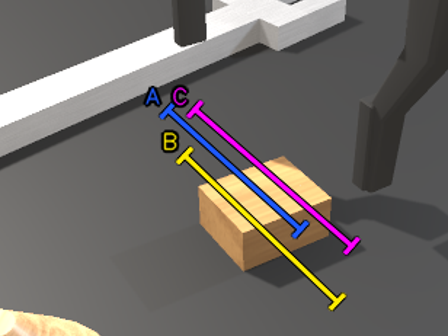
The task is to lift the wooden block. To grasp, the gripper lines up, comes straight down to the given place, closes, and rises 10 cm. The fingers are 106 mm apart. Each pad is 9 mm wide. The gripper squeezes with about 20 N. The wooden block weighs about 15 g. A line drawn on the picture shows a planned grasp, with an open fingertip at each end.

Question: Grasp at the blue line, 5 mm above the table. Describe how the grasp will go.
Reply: A finger hits the wooden block on the way in.
